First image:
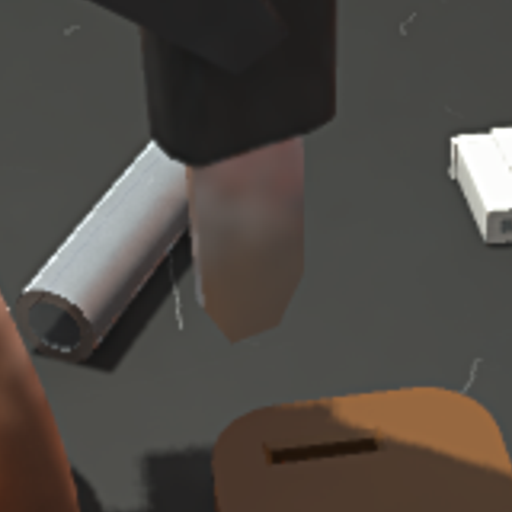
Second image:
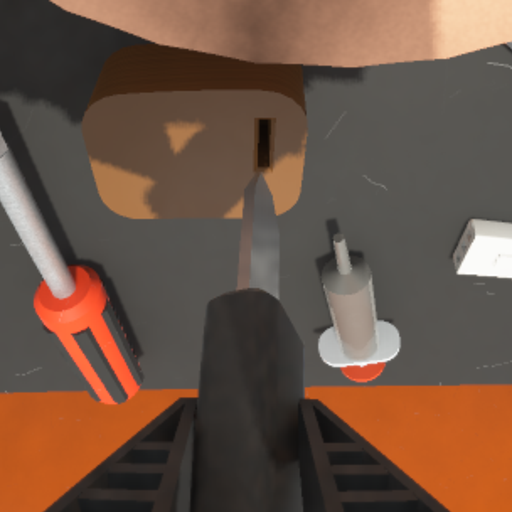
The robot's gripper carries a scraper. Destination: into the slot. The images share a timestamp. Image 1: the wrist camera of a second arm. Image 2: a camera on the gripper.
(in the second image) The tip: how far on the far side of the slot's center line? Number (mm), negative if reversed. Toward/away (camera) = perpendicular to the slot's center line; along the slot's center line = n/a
-8.9

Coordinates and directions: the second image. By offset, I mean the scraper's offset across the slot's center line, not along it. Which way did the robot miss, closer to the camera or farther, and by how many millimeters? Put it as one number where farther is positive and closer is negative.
-8.9 mm

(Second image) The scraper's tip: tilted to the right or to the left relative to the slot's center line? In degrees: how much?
right, 2.0°

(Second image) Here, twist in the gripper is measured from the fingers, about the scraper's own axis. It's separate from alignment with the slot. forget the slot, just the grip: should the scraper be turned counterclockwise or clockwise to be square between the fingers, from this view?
clockwise

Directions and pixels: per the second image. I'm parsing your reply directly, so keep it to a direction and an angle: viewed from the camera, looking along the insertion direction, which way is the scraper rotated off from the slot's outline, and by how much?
counterclockwise 20.4°

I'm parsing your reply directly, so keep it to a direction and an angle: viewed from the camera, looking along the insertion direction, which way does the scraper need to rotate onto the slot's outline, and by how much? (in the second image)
clockwise 20.4°

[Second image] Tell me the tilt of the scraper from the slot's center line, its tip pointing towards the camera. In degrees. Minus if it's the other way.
0.4

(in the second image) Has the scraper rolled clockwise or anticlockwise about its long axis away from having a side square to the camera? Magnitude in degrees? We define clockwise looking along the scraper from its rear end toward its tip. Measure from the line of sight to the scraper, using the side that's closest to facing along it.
anticlockwise, 20.6°

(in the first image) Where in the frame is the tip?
(253, 332)

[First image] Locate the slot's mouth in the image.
(324, 446)

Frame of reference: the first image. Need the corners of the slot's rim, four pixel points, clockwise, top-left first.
(269, 445), (374, 432), (378, 446), (272, 459)

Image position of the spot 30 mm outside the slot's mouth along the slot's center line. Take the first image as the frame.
(320, 276)

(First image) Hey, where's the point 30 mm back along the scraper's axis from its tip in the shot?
(244, 138)

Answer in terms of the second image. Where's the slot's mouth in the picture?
(264, 146)

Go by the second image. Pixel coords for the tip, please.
(264, 184)

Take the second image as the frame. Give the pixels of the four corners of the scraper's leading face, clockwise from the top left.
(256, 172), (261, 171), (272, 195), (267, 196)

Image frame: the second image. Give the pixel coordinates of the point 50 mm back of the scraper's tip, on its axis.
(253, 434)

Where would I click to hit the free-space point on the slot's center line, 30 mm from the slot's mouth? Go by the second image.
(264, 243)

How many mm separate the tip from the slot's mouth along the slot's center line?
22.4 mm

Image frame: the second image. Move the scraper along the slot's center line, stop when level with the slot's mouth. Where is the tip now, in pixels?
(264, 116)

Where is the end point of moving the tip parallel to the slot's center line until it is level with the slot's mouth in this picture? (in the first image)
(261, 455)

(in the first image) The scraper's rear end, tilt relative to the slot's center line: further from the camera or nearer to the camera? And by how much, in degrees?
nearer, 2.0°

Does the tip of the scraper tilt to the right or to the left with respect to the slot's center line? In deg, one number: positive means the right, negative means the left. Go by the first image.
-0.7
